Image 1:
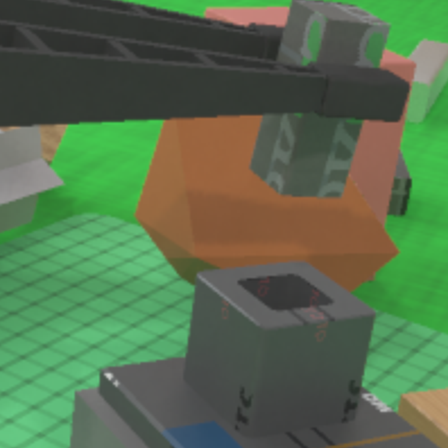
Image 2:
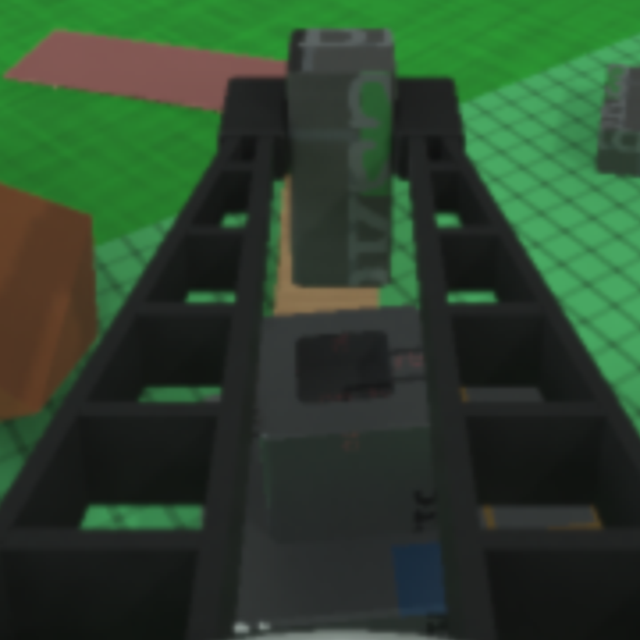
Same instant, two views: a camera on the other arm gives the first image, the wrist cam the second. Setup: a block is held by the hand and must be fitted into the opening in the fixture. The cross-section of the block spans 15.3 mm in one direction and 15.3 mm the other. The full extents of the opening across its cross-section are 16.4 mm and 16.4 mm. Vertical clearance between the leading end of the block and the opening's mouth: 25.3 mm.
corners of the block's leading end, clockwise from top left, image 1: (246,167), (308,170), (344,198), (280,196)
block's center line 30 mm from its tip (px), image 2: (341,88)
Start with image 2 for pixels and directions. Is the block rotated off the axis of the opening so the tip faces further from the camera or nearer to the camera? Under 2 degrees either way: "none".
nearer
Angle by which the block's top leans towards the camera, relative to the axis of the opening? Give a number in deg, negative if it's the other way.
-5
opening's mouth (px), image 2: (343,366)
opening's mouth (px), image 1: (285,291)
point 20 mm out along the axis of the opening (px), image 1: (299,205)
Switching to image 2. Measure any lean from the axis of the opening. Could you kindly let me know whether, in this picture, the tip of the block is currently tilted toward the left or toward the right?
The tip is tilted toward the left.
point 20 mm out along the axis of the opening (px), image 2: (338,275)
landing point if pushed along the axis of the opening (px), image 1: (276,294)
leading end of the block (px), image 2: (341,259)
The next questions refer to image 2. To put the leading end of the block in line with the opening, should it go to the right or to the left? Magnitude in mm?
left, 0.6 mm
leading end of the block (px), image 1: (294,182)
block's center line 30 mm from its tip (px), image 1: (333,41)
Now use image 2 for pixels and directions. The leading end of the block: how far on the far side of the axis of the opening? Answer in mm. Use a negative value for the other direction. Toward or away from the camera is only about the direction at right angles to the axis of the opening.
-2.6
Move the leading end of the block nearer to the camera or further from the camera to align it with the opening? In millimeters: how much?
further, 2.6 mm
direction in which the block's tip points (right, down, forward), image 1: [-0.21, 0.88, 0.42]
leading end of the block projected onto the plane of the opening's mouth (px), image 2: (348,376)
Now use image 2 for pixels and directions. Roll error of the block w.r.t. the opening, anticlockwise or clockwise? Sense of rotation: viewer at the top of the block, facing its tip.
clockwise
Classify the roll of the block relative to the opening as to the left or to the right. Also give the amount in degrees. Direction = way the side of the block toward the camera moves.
left, 4 degrees
